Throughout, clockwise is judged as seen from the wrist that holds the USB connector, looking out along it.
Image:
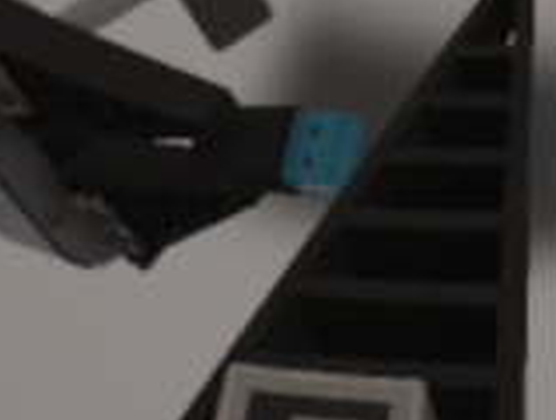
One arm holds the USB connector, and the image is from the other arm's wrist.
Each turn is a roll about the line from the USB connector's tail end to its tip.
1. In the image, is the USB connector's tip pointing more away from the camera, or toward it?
toward
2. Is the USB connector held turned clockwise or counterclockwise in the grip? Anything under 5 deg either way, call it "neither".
clockwise
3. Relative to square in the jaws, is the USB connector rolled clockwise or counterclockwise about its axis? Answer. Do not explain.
clockwise
